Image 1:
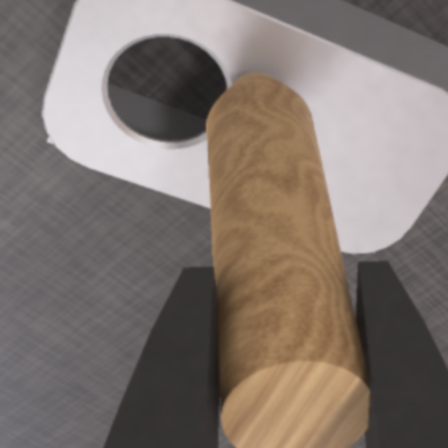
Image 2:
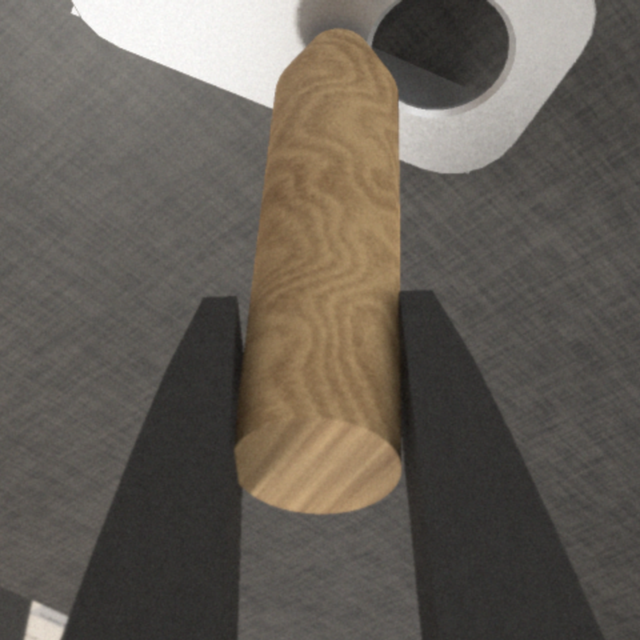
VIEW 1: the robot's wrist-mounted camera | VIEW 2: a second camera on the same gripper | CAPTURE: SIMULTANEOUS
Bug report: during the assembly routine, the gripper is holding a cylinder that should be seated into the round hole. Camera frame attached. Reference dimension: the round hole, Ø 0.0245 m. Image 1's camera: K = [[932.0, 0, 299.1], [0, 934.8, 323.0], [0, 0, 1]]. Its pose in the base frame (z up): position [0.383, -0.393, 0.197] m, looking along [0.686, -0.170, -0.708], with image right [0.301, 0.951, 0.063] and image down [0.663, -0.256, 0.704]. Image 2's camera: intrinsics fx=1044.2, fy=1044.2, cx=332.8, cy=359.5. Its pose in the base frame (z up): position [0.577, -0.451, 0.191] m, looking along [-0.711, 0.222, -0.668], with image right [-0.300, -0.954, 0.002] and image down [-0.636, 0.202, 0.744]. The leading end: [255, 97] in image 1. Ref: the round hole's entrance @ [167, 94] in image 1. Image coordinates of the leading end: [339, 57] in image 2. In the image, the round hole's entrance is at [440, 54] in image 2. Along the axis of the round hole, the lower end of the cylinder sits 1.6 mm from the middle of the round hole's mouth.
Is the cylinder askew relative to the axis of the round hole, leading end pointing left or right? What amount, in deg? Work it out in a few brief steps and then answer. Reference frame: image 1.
Leading end at [255, 97]
50 mm back along its center line: [275, 249]
If it were straight, that would be at [264, 258]
The difference has a component of 10.7 px right
At about 6.04 px/mm, that's 10.7 / 6.04 = 1.8 mm
Its rear end leans asin(1.8 / 50) = 2° that way, so its leading end points left
Final answer: left, 2 degrees
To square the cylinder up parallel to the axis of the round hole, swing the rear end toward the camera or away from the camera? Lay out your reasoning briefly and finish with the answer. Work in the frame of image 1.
Leading end at [255, 97]
50 mm back along its center line: [275, 249]
If it were straight, that would be at [264, 258]
The difference has a component of 8.9 px toward the camera
At about 4.63 px/mm, that's 8.9 / 4.63 = 1.9 mm
Its rear end leans asin(1.9 / 50) = 2° that way, so its leading end points away from the camera
Final answer: away
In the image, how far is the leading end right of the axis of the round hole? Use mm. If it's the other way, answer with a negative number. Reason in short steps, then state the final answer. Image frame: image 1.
Leading end at [255, 97], round hole at [167, 94]
Gap along the axis ≈ 1.6 mm
Pushed straight in, it lands at [255, 93]
Its miss has a component of 87.9 px right
Scale that way ≈ 4.91 px/mm
Offset = 87.9 / 4.91 = 17.9 mm
Final answer: 17.9
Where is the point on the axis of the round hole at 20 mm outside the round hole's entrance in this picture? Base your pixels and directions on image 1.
[163, 150]
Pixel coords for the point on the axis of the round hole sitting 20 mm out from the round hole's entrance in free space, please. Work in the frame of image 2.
[448, 121]
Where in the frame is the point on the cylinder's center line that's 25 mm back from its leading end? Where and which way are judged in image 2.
[333, 148]
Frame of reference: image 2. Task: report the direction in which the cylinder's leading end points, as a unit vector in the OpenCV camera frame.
[0.04, -0.77, 0.64]
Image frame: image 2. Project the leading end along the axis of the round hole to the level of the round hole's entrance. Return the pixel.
[339, 52]
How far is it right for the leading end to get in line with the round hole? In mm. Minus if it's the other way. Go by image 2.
17.8
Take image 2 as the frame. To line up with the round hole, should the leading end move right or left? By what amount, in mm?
right, 17.8 mm
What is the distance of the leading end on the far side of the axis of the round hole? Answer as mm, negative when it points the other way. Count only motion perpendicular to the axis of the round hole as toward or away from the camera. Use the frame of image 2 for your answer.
-2.3
